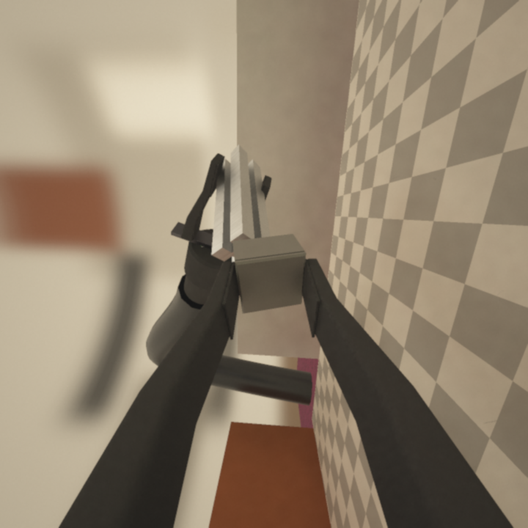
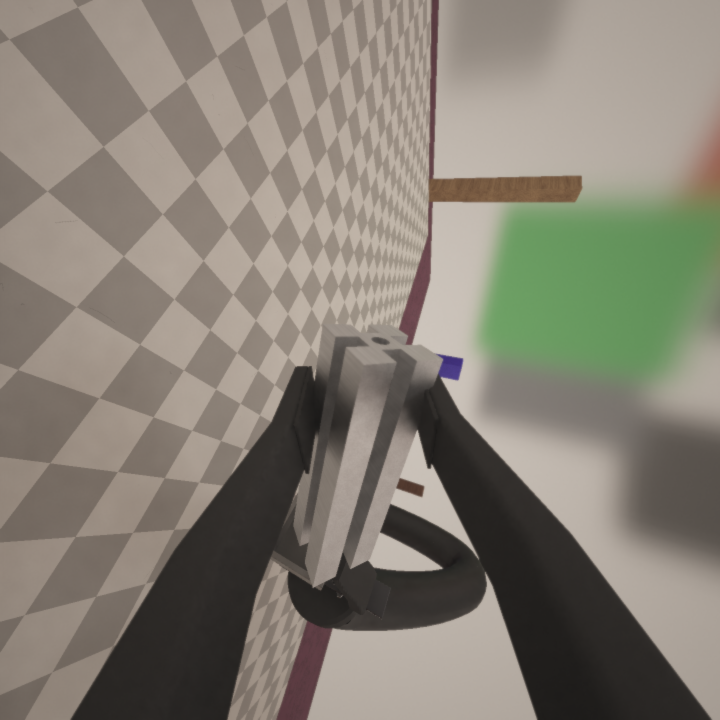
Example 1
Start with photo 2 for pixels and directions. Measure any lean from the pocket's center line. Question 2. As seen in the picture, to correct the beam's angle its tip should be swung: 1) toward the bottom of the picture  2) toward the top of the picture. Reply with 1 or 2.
2
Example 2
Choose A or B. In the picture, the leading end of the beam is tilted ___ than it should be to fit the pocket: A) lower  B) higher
A
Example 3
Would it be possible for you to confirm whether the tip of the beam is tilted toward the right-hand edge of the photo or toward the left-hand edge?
It is tilted toward the left-hand edge.
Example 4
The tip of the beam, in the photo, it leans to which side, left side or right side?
left
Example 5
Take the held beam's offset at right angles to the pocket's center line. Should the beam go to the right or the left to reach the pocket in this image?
The left
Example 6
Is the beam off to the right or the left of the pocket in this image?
The right
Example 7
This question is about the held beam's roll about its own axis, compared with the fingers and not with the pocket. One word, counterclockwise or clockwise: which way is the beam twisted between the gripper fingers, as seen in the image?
counterclockwise
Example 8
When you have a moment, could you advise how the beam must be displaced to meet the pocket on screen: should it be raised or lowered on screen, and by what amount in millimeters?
Raised, 6 mm
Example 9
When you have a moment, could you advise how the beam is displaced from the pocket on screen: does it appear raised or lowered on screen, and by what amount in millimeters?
Lowered, 6 mm
